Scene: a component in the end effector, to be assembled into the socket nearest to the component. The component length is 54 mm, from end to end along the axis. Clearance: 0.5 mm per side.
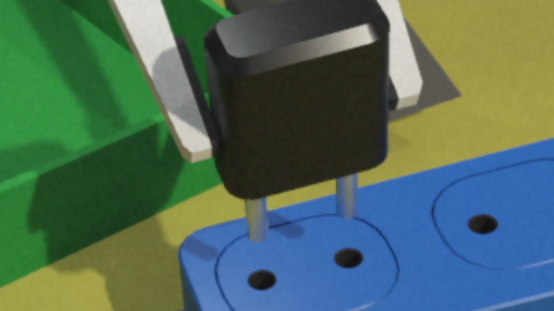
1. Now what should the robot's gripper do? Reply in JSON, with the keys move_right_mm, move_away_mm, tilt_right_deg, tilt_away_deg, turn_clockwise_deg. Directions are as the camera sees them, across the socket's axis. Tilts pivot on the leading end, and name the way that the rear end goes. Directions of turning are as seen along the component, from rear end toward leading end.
{"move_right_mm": 0.3, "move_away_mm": 0.0, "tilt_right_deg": 0, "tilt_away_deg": 0, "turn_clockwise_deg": 0}
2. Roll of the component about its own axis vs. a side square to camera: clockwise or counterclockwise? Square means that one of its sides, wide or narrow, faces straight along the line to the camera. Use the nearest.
Counterclockwise
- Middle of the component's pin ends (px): [302, 225]
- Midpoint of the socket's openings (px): [305, 269]
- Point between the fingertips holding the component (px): [304, 128]
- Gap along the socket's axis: 13.5 mm
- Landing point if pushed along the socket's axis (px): [303, 269]
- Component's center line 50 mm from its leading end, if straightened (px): [296, 37]
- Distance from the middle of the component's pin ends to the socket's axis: 0.3 mm
